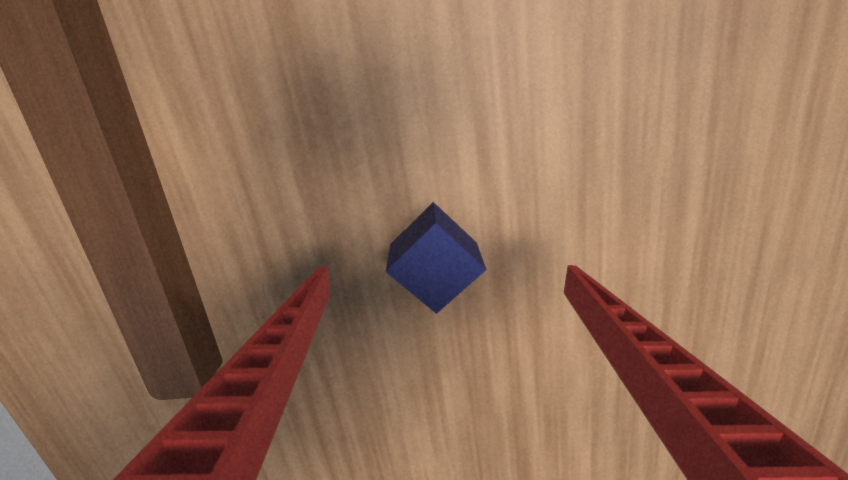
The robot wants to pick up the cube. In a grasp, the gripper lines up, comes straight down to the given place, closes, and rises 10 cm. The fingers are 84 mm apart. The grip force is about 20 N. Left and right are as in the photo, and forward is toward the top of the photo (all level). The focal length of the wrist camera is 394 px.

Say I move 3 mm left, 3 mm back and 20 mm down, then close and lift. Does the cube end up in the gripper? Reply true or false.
true
